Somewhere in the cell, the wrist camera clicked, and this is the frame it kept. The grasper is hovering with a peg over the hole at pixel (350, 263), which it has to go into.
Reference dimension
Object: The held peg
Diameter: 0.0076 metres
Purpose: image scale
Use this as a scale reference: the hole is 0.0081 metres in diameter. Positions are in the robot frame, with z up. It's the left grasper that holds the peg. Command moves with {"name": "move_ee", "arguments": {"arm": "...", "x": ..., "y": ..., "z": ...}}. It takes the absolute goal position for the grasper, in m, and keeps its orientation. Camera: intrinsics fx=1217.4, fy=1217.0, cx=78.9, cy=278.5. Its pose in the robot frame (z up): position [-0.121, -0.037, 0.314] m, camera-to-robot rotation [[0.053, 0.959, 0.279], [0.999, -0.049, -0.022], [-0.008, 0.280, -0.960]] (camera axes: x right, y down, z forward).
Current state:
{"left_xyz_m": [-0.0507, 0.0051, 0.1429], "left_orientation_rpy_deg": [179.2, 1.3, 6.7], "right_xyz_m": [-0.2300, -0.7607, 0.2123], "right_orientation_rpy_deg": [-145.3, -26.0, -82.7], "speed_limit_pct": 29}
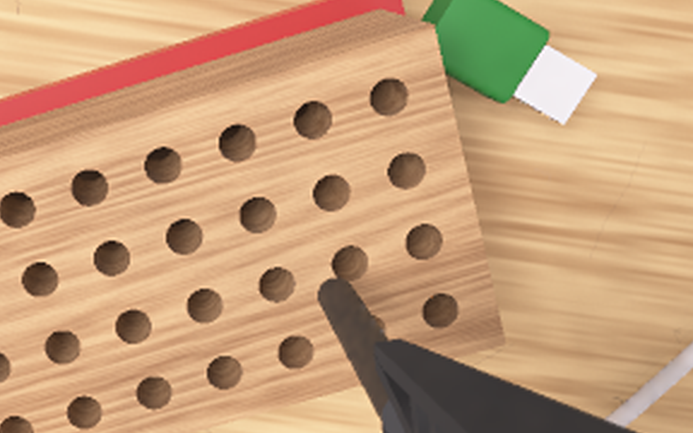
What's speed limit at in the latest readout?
29%
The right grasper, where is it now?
[-0.2300, -0.7607, 0.2123]
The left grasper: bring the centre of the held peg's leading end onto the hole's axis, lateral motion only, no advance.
{"name": "move_ee", "arguments": {"arm": "left", "x": -0.0523, "y": 0.0115, "z": 0.1429}}
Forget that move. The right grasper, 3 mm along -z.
{"name": "move_ee", "arguments": {"arm": "right", "x": -0.2300, "y": -0.7607, "z": 0.2093}}
